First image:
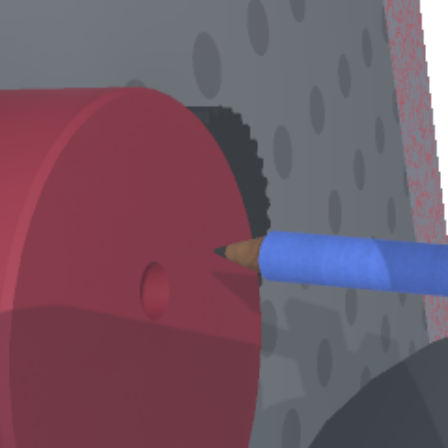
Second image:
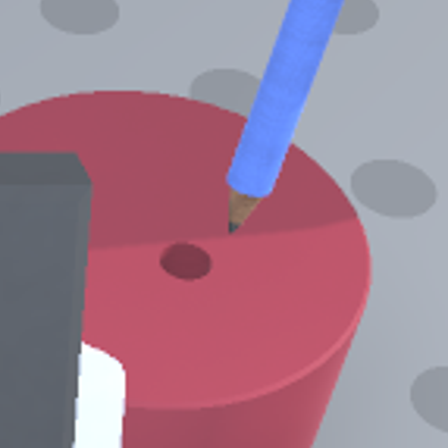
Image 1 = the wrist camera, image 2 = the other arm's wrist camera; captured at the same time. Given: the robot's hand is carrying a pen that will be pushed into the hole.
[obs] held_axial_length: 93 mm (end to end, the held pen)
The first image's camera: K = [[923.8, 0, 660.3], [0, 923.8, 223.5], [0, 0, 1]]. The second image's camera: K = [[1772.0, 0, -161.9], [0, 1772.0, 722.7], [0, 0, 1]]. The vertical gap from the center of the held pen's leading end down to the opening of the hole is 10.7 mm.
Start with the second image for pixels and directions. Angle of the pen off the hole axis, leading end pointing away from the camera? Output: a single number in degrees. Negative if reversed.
-11
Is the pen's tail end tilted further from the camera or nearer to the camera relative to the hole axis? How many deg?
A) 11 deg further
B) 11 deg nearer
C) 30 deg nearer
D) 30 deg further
A
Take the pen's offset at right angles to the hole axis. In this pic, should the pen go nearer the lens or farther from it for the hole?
Farther
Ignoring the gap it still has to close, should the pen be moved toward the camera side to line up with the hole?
No
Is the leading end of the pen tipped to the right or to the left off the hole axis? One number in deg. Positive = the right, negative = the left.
-4
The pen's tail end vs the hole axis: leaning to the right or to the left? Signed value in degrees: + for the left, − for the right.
-4
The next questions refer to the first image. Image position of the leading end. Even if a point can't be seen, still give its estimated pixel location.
(215, 250)
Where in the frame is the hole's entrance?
(154, 291)
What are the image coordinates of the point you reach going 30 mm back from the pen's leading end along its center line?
(403, 266)
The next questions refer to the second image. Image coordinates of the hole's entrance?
(185, 261)
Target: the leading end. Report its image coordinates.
(231, 232)
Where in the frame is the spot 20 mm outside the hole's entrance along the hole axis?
(209, 169)
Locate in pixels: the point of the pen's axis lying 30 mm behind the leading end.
(292, 66)
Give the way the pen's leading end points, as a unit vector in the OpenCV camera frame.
[-0.16, 0.66, 0.74]
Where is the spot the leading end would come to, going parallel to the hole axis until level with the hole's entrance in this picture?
(217, 280)
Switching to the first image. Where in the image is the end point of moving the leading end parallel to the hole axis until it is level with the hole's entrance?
(143, 253)
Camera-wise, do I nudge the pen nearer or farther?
farther
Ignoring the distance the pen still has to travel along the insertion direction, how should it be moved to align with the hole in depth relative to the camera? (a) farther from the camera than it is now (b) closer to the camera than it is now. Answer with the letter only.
a
